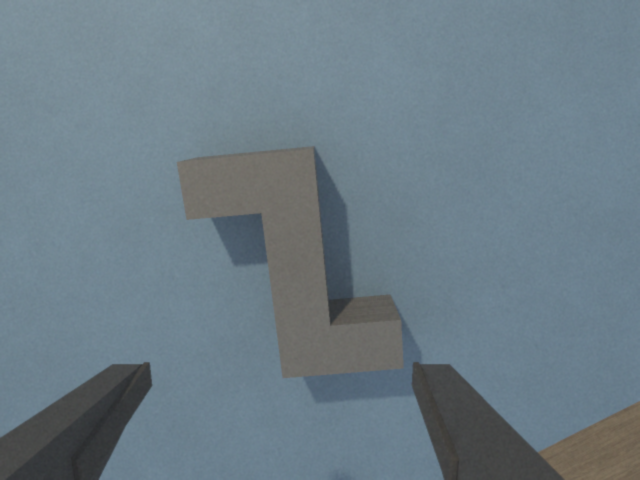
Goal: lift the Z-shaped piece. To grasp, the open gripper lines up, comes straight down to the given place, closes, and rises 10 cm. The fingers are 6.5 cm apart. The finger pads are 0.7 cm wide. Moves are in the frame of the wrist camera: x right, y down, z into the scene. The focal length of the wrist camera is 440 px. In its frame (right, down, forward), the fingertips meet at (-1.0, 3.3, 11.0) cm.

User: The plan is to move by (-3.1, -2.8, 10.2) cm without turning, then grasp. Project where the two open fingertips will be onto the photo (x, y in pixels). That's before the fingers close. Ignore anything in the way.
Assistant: (169, 251) and (304, 251)

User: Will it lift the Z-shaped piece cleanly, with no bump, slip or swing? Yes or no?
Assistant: No
